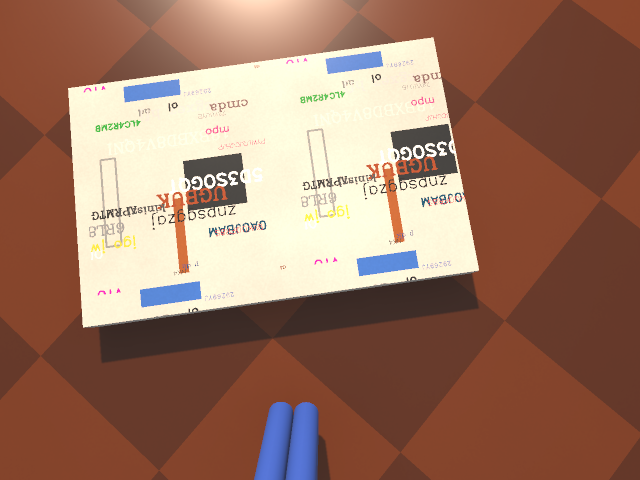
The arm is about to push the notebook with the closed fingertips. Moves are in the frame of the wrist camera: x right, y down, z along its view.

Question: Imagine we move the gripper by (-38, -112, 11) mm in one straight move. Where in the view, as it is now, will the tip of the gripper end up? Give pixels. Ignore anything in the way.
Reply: (183, 92)

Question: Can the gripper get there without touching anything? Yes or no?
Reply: No
